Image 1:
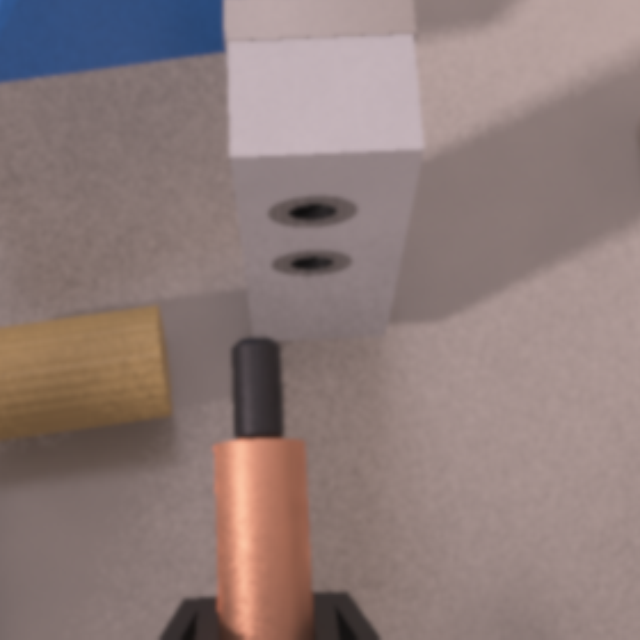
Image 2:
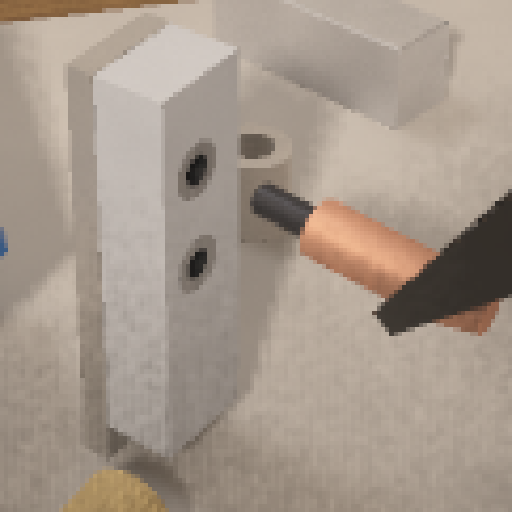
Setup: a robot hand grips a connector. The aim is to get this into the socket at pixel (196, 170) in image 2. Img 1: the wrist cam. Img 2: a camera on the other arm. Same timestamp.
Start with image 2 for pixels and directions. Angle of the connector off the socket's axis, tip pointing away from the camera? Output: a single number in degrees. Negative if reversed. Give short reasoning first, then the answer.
Tip at (257, 196)
30 mm back along its center line: (429, 284)
If it were straight, that would be at (430, 269)
The difference has a component of 5.3 px further from the camera
At about 2.65 px/mm, that's 5.3 / 2.65 = 2.0 mm
Its back end leans asin(2.0 / 30) = 4° that way, so its tip points nearer to the camera
Answer: -4

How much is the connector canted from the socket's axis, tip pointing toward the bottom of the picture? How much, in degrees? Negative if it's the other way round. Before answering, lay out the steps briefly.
Tip at (257, 196)
30 mm back along its center line: (429, 284)
If it were straight, that would be at (430, 269)
The difference has a component of 14.3 px toward the bottom of the picture
At about 6.87 px/mm, that's 14.3 / 6.87 = 2.1 mm
Its back end leans asin(2.1 / 30) = 4° that way, so its tip points toward the top of the picture
Answer: -4

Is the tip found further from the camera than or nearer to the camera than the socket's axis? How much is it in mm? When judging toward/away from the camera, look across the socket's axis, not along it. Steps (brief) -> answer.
Image 2: tip at (257, 196), socket at (196, 170)
Image 1: tip at (255, 340), socket at (312, 211)
Let g be the gap along the axis, d the offset away from image 2's camera, and s the offset downward in image 2
s ≈ 0.0 mm
In image 2 it looks 10.1 mm out along the axis: 0.87 g + 0.49 d = 10.1
In image 1 it looks -6.9 mm across the axis (right is positive): 0.74 d - 0.68 s = -6.9
Solving: g = 16.9 mm, d = -9.3 mm
Answer: 9.3 mm nearer
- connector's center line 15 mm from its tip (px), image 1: (261, 482)
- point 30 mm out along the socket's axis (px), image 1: (326, 470)
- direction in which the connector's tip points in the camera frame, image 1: [-0.05, -0.94, 0.34]
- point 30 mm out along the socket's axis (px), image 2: (354, 237)
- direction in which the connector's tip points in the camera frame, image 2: [-0.74, -0.36, 0.57]
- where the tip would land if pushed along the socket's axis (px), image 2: (170, 158)
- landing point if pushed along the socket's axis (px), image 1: (251, 195)
